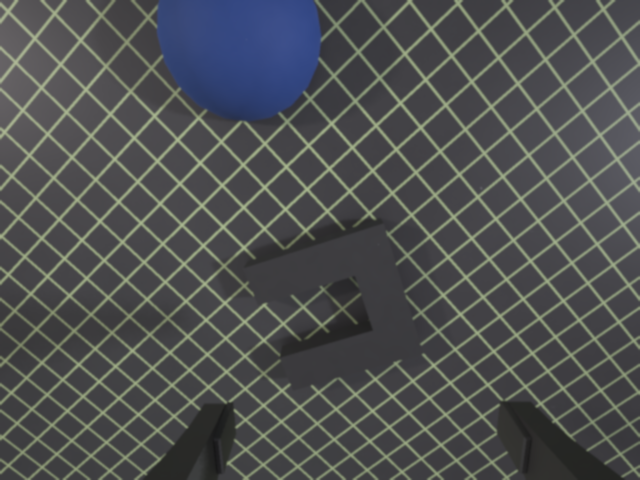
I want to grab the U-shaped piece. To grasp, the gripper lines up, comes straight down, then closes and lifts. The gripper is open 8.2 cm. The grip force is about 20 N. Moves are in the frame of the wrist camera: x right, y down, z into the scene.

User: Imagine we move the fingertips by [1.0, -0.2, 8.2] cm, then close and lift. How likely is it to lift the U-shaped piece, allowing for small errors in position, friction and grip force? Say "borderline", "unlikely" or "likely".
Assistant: borderline

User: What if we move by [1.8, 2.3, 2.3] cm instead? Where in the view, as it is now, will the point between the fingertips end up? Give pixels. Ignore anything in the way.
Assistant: [404, 448]

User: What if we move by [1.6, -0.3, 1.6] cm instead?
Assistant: [404, 388]

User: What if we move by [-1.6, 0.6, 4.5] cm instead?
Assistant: [315, 382]
